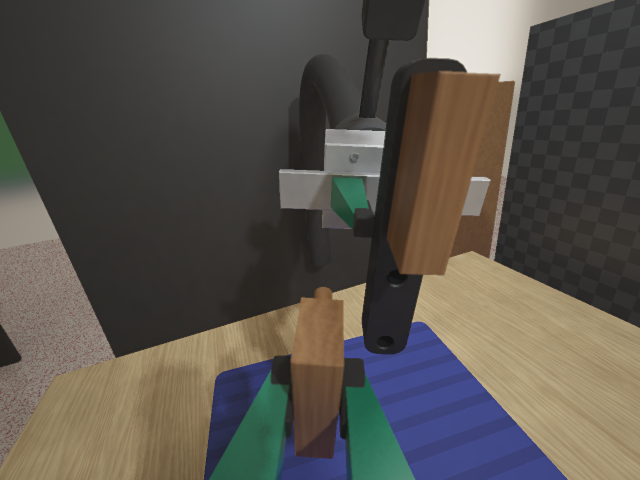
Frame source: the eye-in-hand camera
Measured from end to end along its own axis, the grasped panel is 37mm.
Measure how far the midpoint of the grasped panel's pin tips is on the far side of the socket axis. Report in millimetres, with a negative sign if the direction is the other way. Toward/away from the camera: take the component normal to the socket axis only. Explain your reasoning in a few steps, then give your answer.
Leading end at (322, 326), socket at (390, 312)
Gap along the axis ≈ 10.2 mm
Pushed straight in, it lands at (322, 309)
Its miss has a component of 9.4 px to the near side
Scale that way ≈ 1.65 px/mm
Offset = 9.4 / 1.65 = 5.7 mm
Answer: -5.7
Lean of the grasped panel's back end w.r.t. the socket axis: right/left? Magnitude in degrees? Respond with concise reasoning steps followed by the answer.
Leading end at (322, 326)
30 mm back along its center line: (316, 397)
If it were straight, that would be at (320, 393)
The difference has a component of 3.9 px left
At about 2.94 px/mm, that's 3.9 / 2.94 = 1.3 mm
Its back end leans asin(1.3 / 30) = 2° that way, so its leading end points right
Answer: 2 degrees left
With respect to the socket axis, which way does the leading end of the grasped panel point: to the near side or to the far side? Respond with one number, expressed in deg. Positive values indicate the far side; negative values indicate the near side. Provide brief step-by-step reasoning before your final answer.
Leading end at (322, 326)
30 mm back along its center line: (316, 397)
If it were straight, that would be at (320, 393)
The difference has a component of 3.5 px to the far side
At about 1.89 px/mm, that's 3.5 / 1.89 = 1.9 mm
Its back end leans asin(1.9 / 30) = 4° that way, so its leading end points to the near side
Answer: -4
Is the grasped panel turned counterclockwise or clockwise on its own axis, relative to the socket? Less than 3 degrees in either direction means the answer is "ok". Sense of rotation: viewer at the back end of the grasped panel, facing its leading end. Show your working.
Across its leading end, its midline runs from (314, 326) to (330, 327)
Matched to the socket, that would run from (314, 326) to (330, 327)
So it's rolled about 0°
Answer: ok
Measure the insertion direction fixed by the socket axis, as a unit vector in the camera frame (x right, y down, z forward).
[0.01, -0.47, 0.88]
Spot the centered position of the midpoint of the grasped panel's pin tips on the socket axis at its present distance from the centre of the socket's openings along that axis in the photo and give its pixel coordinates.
(395, 329)
